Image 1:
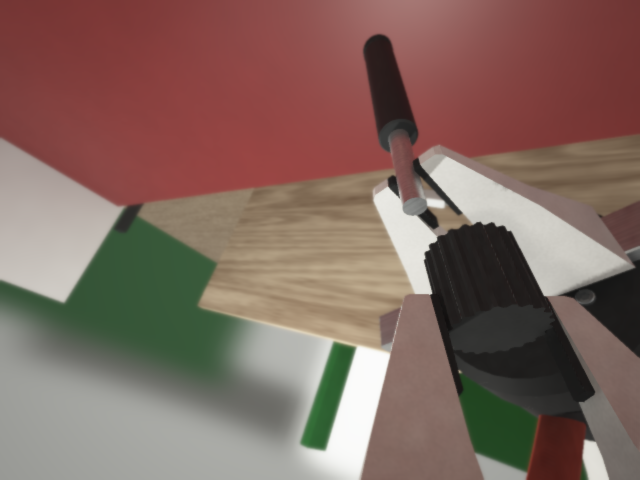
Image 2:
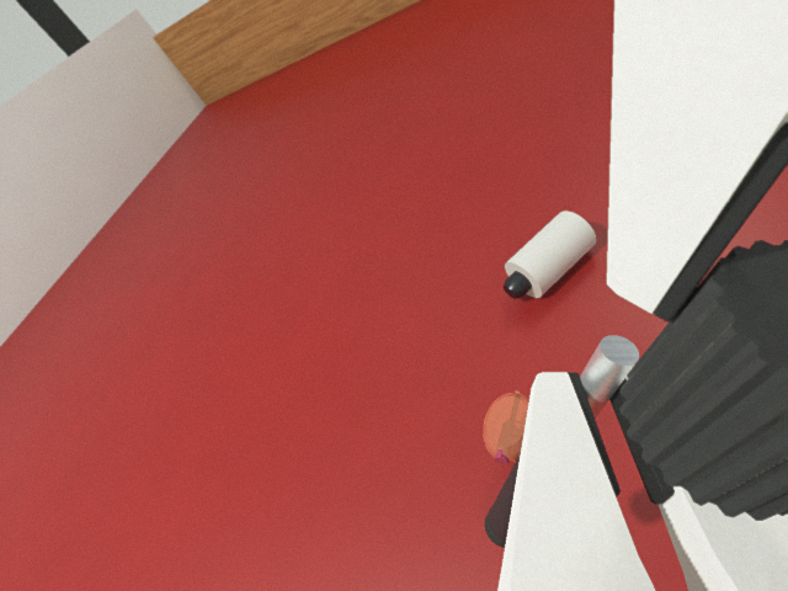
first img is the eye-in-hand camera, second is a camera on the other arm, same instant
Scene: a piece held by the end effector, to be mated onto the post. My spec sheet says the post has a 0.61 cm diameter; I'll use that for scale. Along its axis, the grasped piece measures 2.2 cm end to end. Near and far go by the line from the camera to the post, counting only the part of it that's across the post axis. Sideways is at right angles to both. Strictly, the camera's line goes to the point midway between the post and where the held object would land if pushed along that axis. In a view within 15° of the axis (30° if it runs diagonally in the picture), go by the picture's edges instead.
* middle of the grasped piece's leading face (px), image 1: [468, 252]
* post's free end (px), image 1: [414, 206]
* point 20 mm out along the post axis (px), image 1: [430, 273]
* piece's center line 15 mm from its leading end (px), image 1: [487, 304]
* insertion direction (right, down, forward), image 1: [0.01, -0.75, 0.66]
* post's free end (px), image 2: [619, 350]
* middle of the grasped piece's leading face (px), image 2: [709, 427]
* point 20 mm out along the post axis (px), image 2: [679, 258]
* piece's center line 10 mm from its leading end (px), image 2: [761, 387]
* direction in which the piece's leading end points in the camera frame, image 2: [-0.03, 0.66, 0.75]
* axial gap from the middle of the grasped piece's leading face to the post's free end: 6 mm
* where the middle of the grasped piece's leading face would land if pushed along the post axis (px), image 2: [684, 448]
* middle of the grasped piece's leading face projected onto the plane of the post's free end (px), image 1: [461, 233]
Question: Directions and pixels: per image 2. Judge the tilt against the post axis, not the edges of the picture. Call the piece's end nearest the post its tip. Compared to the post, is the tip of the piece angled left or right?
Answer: Left.
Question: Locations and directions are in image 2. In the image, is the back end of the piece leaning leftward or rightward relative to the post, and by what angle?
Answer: Rightward, 2°
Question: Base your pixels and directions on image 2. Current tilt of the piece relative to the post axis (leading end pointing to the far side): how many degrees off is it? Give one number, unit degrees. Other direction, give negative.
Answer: 0
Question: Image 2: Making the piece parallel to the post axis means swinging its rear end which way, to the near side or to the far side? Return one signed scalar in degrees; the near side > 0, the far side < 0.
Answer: 0
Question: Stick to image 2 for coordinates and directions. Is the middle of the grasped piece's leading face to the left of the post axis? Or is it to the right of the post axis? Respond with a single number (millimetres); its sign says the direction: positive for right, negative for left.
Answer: 15
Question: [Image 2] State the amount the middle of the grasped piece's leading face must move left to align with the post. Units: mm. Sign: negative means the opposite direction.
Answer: 15
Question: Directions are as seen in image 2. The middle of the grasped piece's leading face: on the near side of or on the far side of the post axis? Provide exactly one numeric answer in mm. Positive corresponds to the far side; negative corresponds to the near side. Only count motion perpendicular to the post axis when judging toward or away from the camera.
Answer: -8
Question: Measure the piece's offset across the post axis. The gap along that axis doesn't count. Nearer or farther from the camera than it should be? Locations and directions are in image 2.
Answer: nearer
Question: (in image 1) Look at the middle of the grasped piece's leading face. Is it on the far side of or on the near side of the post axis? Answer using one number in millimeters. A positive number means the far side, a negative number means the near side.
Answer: 14
